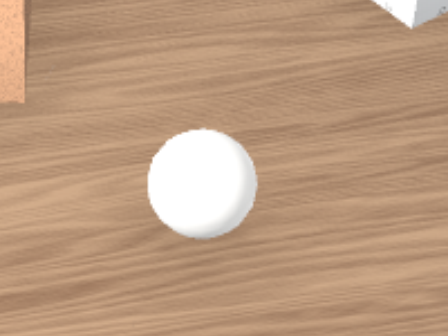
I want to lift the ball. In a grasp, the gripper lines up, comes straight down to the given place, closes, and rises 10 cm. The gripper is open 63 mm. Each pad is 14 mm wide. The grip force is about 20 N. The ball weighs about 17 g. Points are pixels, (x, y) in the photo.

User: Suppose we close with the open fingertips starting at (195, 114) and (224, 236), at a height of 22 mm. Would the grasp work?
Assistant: Yes
